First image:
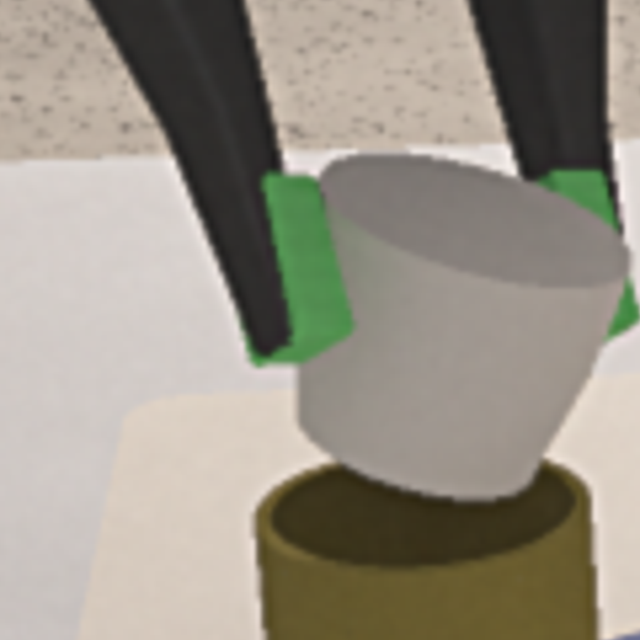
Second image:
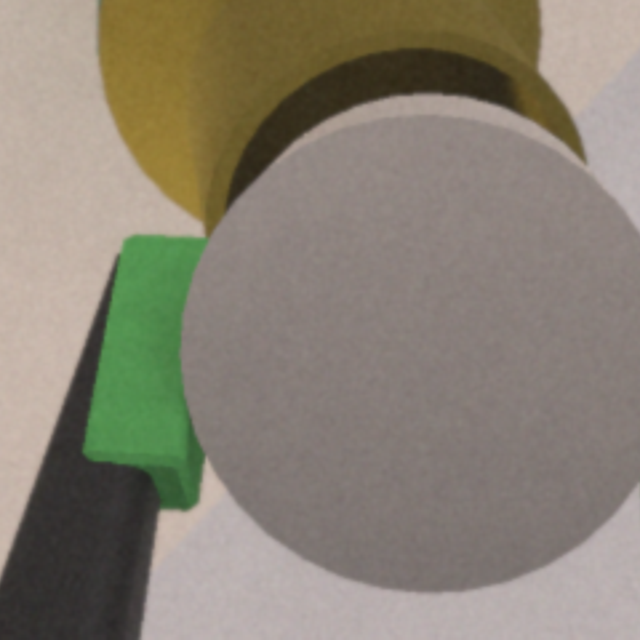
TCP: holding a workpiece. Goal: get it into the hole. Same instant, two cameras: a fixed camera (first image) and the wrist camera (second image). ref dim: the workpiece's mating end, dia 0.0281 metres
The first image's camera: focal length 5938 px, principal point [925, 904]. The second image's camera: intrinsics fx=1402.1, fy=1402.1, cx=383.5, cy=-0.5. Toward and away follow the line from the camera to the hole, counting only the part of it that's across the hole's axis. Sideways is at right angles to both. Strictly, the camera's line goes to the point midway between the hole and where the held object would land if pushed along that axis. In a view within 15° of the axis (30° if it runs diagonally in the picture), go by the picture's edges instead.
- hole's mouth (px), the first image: [422, 507]
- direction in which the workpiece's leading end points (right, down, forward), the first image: [-0.28, 0.87, 0.41]
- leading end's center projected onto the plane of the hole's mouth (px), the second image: [412, 209]
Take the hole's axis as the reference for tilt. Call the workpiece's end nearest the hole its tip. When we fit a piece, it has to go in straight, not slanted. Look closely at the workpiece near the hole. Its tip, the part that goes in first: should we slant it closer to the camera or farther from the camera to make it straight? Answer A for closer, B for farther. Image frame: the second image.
A
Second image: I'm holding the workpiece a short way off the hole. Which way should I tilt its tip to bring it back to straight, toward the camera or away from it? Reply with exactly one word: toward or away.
toward
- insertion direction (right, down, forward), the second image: [-0.19, -0.31, 0.93]
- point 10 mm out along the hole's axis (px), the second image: [429, 276]
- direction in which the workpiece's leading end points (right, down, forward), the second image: [0.05, -0.11, 0.99]
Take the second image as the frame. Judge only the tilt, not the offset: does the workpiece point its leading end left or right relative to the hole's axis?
right
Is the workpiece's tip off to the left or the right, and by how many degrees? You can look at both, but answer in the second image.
The right, 8°
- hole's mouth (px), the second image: [402, 214]
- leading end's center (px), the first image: [414, 444]
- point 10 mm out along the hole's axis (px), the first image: [415, 408]
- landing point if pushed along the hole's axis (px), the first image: [419, 511]
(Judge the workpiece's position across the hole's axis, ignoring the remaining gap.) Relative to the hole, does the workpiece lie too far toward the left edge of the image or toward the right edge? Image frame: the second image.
It lies too far toward the right edge.
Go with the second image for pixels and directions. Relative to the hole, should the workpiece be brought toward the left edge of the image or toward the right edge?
It should be brought toward the left edge.
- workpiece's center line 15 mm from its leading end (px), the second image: [428, 314]
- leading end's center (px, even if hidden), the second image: [430, 249]
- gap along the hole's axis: 6.8 mm
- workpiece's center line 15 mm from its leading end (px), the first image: [454, 297]
